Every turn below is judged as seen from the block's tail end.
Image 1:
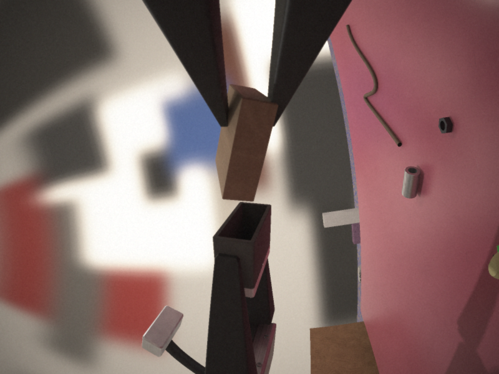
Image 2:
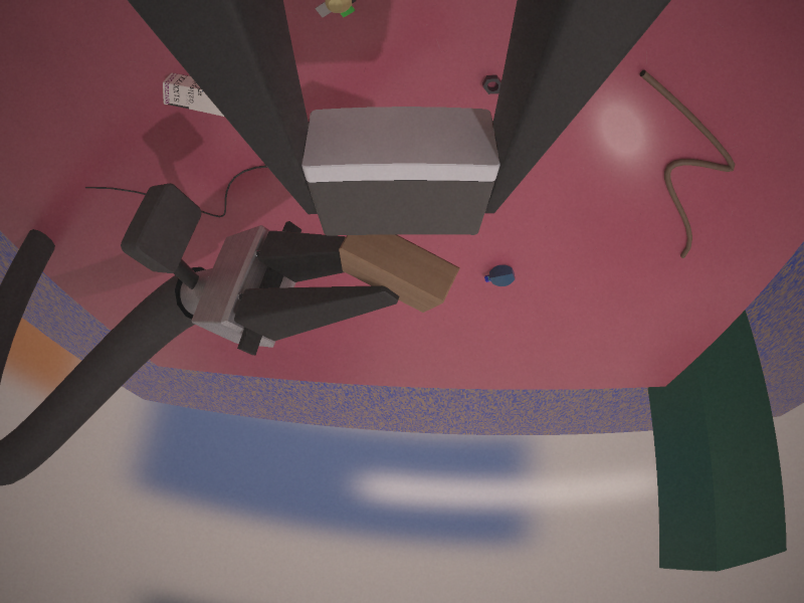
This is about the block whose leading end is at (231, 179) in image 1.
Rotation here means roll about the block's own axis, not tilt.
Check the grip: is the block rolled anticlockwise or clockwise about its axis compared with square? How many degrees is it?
Anticlockwise, 11 degrees
